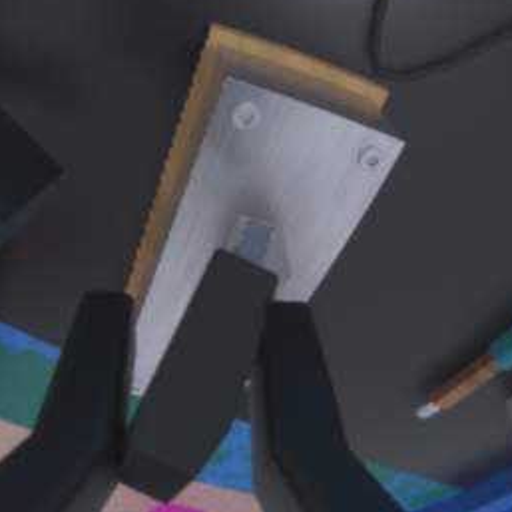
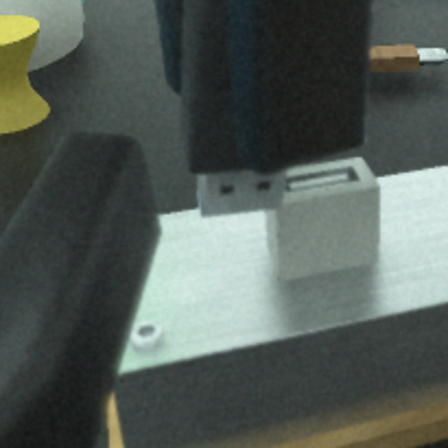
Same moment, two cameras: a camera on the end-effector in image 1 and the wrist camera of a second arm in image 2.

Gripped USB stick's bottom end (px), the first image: [249, 247]
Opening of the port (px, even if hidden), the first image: [250, 299]
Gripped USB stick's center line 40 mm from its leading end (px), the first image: [161, 455]
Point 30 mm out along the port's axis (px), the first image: [260, 439]
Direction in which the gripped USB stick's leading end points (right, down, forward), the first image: [0.38, -0.62, 0.69]
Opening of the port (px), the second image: [320, 179]
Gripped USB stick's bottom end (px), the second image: [239, 202]
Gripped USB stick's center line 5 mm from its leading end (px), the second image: [242, 179]
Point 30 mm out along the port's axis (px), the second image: [315, 0]
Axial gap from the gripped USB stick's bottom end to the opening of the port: 2.4 mm
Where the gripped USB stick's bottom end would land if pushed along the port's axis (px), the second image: [240, 216]
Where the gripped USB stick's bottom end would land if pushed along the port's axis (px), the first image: [248, 238]
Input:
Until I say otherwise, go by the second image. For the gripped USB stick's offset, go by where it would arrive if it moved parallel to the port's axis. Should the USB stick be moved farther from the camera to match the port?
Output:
Yes
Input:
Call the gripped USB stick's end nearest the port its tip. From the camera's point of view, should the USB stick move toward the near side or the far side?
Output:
Toward the far side.
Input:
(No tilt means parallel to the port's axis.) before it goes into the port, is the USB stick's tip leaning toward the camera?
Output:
no
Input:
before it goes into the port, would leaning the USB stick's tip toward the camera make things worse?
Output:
no
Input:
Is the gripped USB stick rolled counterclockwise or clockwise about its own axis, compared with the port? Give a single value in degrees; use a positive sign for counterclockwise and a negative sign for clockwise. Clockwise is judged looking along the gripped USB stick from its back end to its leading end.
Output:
+0.2
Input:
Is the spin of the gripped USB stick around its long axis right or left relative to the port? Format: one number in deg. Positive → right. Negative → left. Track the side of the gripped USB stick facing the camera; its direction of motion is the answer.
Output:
+0.2
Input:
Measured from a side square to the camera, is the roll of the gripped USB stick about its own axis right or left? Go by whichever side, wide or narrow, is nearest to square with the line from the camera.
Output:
Right
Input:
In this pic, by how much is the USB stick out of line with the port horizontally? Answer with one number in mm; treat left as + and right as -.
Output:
+12.5 mm
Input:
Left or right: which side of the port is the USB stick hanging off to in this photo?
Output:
left
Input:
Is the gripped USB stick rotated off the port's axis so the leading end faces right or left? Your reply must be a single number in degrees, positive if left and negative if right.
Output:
+8.0
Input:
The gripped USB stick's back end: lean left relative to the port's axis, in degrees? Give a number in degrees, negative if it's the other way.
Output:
-8.0
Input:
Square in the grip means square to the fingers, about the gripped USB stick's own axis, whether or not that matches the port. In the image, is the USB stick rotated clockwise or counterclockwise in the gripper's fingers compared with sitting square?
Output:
clockwise
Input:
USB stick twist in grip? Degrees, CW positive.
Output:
+14.3°
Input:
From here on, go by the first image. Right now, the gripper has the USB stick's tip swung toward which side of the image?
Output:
Right
